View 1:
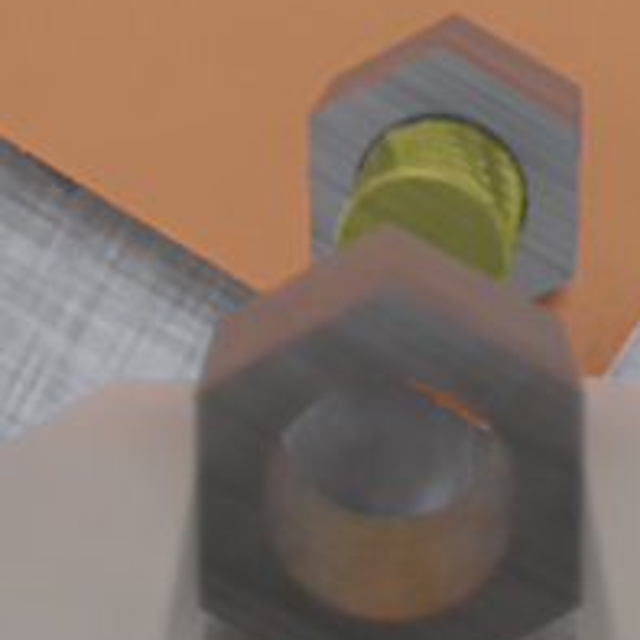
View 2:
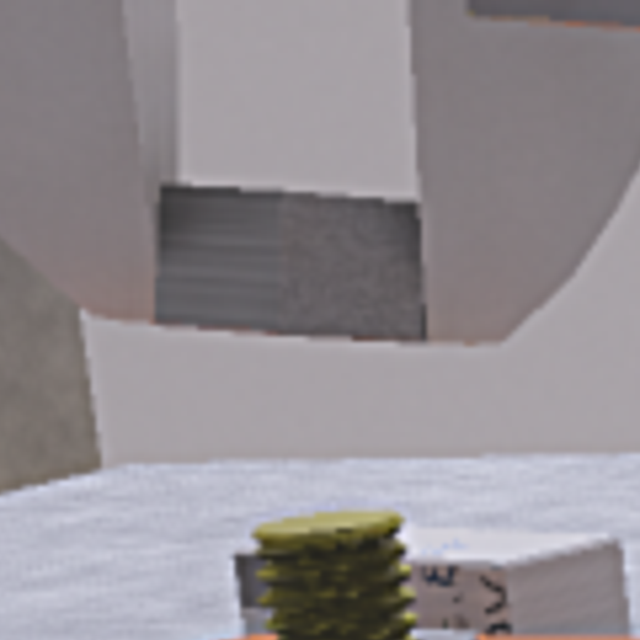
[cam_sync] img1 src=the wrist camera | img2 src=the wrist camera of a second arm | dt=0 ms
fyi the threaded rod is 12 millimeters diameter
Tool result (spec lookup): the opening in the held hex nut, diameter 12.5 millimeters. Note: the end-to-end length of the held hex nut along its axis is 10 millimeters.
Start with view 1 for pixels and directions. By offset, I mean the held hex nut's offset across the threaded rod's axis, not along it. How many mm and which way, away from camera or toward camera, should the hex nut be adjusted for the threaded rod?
3.0 mm toward the camera.

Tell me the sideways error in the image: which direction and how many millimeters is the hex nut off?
Right, 1.2 mm

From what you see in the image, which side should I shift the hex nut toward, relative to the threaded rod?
The left

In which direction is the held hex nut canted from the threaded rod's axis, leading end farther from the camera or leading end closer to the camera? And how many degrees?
7° farther

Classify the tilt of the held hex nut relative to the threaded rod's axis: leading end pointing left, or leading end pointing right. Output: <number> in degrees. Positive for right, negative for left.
-7
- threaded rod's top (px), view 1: (420, 255)
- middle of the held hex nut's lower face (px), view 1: (389, 412)
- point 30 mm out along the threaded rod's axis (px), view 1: (332, 516)
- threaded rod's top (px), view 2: (327, 520)
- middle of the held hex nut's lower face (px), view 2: (299, 334)
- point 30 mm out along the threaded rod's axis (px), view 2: (276, 120)
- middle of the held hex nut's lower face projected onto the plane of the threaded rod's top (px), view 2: (324, 526)
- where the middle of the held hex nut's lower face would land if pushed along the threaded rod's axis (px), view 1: (423, 302)

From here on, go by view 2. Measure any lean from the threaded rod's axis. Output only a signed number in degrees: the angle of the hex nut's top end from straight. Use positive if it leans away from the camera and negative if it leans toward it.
3

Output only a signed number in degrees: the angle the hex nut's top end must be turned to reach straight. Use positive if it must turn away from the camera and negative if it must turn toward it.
-3
